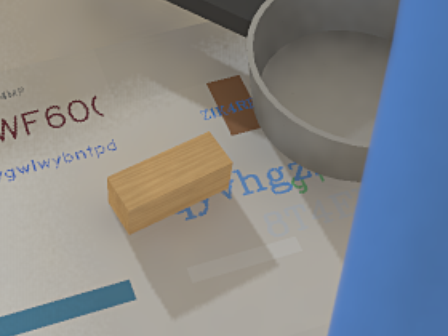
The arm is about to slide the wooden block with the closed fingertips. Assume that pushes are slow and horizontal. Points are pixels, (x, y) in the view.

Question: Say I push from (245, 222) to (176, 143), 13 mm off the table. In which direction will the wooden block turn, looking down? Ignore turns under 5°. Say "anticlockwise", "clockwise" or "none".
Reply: anticlockwise
